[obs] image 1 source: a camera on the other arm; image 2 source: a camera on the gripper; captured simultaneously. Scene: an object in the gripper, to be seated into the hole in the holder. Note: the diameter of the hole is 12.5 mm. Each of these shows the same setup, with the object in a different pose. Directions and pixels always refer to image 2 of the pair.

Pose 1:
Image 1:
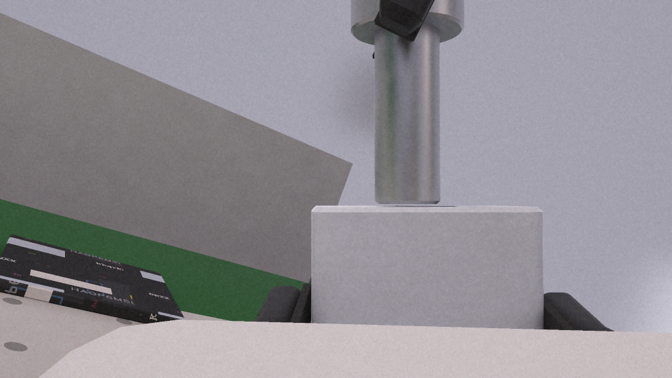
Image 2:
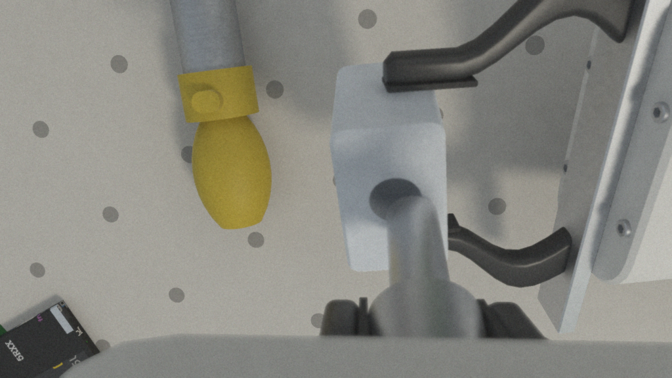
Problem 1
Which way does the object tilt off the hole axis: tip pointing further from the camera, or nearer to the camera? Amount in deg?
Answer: 0°
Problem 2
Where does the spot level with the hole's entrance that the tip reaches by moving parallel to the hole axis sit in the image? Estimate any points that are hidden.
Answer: x=411, y=214

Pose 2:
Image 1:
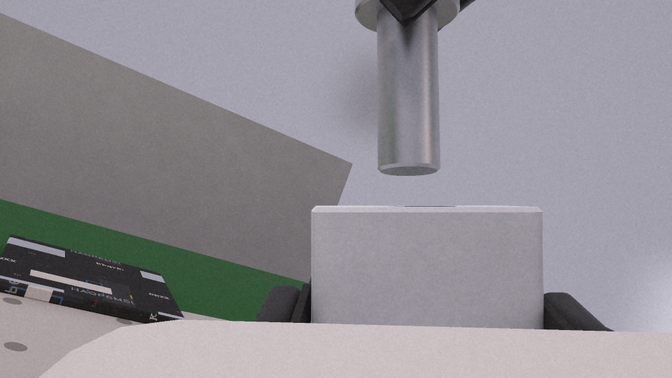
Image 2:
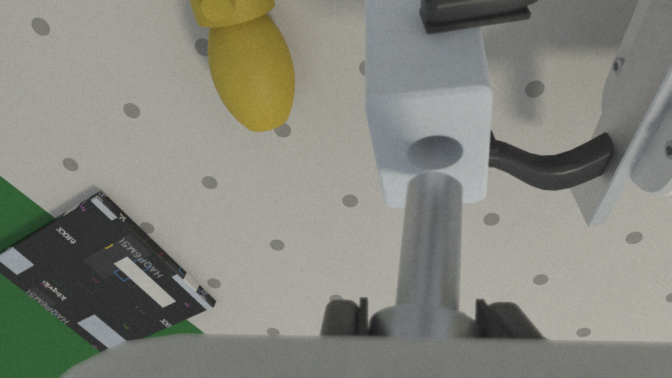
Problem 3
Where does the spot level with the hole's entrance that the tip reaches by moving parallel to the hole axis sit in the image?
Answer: x=432, y=162

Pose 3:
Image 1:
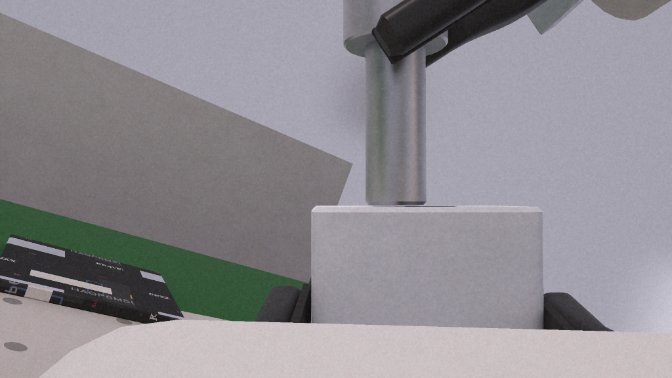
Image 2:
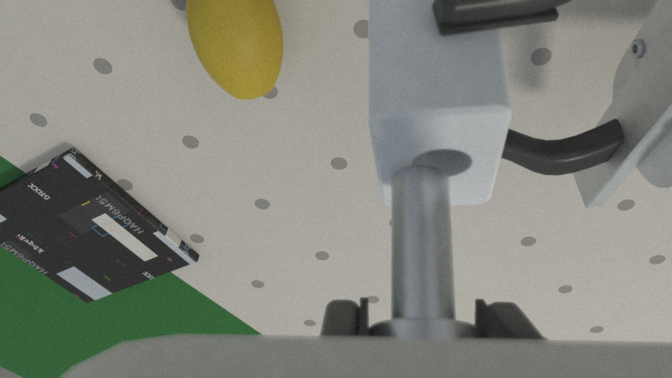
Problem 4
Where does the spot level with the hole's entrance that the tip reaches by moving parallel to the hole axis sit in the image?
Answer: x=419, y=176

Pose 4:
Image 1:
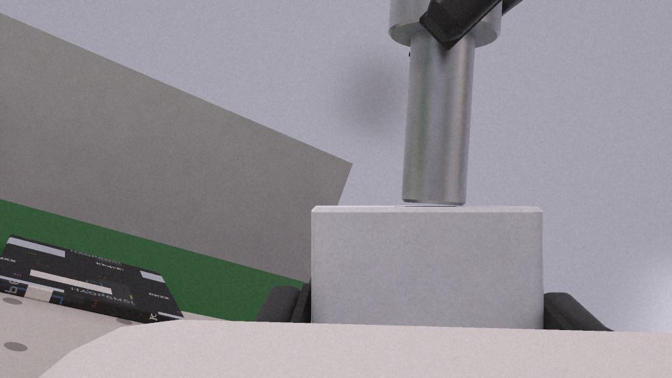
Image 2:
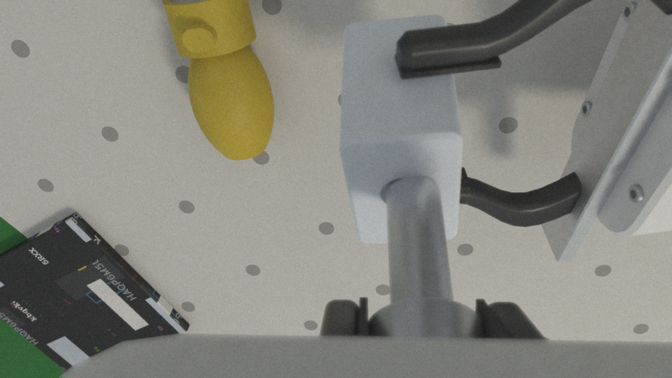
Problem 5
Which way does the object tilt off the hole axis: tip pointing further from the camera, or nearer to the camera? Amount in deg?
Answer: 3° further
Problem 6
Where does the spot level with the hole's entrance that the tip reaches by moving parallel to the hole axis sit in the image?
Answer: x=412, y=190
